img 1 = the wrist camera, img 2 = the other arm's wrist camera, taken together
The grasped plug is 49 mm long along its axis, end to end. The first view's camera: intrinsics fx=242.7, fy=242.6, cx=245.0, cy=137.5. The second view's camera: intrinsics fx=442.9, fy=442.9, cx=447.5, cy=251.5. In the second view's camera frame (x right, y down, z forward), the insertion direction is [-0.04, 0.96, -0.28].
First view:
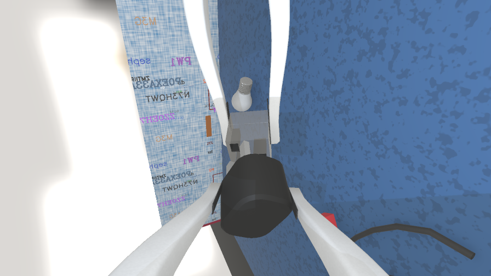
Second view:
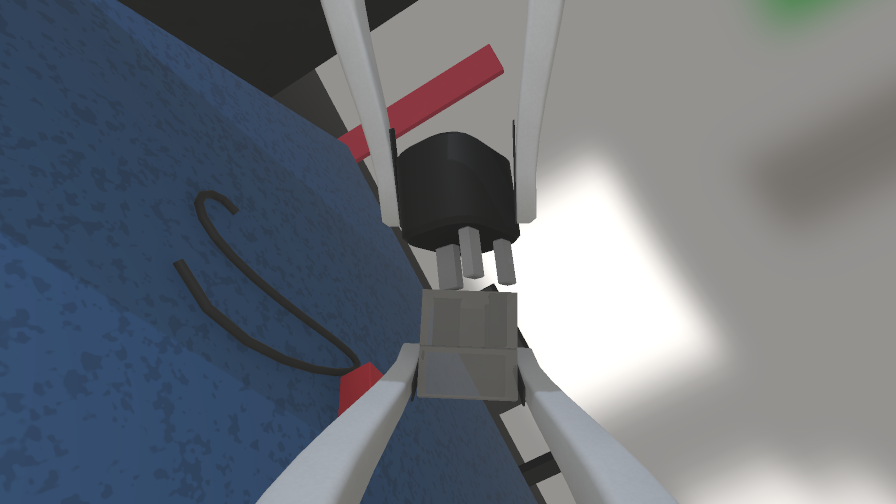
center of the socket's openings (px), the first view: (249, 157)
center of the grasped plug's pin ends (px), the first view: (248, 157)
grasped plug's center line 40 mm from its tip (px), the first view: (254, 206)
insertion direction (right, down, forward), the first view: [0.06, -0.70, 0.71]
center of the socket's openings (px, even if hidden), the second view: (468, 300)
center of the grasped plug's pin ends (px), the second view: (468, 286)
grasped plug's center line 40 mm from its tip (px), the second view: (457, 182)
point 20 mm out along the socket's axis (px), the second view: (469, 247)
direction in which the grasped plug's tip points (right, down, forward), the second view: [0.10, 0.96, -0.26]
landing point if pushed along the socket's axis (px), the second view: (468, 298)
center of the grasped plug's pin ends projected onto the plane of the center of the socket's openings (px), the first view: (249, 153)

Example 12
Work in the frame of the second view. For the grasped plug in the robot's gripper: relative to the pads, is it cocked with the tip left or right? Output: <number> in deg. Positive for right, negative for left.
7.6

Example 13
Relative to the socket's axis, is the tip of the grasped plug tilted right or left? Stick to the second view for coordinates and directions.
right

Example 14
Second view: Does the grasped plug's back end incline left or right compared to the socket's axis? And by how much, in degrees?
left, 7.9°

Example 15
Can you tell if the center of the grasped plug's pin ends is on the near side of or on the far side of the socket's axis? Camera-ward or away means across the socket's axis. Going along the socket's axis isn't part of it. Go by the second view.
near side

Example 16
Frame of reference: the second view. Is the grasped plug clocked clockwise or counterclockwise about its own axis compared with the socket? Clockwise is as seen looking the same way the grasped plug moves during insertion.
clockwise

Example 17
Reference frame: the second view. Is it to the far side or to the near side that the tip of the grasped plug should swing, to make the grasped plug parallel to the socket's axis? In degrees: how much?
near side, 1.2°

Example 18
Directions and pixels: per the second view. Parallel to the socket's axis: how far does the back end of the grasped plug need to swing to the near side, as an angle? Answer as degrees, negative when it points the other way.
-1.2

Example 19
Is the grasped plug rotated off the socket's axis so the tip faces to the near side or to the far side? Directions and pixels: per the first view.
far side

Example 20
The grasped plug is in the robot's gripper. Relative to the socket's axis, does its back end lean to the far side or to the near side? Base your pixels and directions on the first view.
near side
